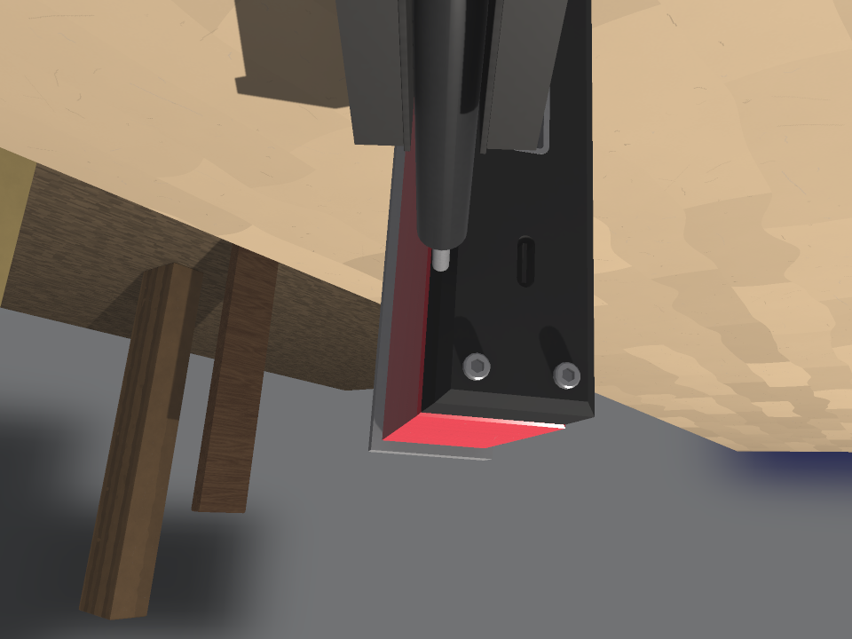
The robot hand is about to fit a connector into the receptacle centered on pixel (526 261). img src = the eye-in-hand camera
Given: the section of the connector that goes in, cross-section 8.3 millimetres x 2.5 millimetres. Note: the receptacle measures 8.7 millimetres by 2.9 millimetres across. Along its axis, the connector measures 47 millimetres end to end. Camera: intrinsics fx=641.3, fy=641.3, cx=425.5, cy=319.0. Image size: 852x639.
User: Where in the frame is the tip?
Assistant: (441, 249)
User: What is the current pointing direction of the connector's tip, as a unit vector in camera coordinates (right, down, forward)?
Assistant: [0.00, 0.49, 0.87]
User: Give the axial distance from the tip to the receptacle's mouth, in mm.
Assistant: 1 mm
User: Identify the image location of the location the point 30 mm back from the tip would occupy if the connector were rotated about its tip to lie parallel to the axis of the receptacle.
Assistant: (495, 149)
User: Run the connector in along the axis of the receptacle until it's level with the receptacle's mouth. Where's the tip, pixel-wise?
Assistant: (439, 252)
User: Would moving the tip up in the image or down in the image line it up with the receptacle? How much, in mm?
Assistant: Down, 1 mm
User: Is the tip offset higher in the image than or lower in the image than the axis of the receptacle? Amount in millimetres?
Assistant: Higher, 1 mm
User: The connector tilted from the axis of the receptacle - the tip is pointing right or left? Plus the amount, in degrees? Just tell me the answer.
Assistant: Right, 10°
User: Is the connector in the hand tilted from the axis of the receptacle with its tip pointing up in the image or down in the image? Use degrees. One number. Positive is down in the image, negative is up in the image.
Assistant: 14
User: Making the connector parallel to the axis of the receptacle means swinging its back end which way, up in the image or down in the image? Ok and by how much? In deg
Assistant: Down, 14°
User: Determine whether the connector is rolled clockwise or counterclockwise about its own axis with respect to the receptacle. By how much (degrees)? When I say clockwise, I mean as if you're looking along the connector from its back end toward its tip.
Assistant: 0°
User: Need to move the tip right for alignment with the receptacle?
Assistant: Yes
